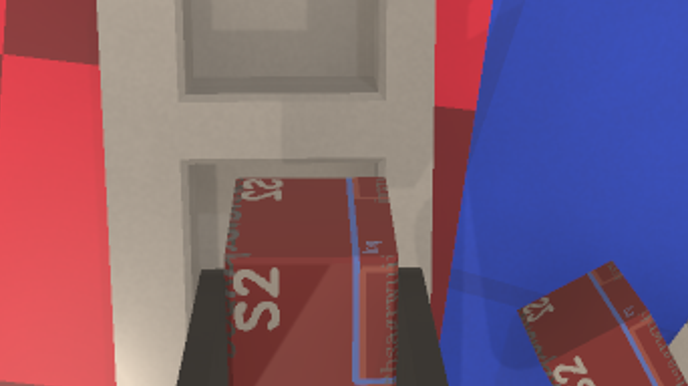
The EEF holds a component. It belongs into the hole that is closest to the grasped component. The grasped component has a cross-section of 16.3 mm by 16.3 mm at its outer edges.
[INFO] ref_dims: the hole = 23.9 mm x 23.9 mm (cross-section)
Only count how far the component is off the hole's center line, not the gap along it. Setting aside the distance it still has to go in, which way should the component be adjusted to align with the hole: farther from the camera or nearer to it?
Farther
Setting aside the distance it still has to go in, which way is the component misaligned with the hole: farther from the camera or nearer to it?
Nearer
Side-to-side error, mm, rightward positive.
3 mm
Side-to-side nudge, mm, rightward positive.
-3 mm
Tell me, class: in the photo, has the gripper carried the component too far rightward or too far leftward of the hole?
It has carried it too far rightward.
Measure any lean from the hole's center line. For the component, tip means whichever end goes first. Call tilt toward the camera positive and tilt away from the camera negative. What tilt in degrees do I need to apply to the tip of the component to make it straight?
-5°
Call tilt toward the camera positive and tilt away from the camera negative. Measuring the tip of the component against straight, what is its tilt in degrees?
+5°
